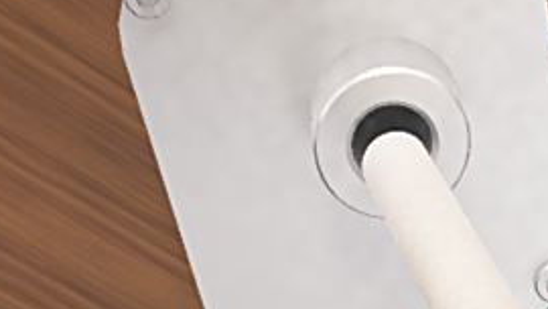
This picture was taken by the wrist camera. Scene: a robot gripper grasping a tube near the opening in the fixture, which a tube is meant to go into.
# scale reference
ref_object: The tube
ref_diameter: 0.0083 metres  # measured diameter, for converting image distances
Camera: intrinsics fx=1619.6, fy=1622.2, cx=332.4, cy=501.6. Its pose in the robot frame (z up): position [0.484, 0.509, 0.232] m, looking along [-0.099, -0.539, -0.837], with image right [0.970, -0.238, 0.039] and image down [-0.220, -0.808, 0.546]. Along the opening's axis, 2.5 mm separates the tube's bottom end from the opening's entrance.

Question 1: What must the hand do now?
Tilt the tube's back end 7 degrees left, pivoting on its tip. Shift the tube 1 mm to the near side. Then guide it straight in.
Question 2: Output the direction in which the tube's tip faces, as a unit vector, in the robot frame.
[-0.12, 0.01, -0.99]
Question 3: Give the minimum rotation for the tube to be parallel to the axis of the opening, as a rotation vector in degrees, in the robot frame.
[-1, -7, 0]
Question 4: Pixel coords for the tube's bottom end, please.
(395, 164)
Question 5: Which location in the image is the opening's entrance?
(392, 146)
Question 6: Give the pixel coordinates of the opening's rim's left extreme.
(352, 154)
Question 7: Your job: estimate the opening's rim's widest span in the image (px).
82 px
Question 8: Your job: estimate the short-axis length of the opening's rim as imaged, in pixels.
77 px
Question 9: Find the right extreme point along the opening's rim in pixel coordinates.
(432, 137)
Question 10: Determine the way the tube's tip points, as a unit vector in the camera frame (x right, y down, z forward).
[-0.16, -0.52, 0.84]
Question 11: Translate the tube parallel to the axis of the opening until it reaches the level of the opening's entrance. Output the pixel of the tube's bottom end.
(393, 156)
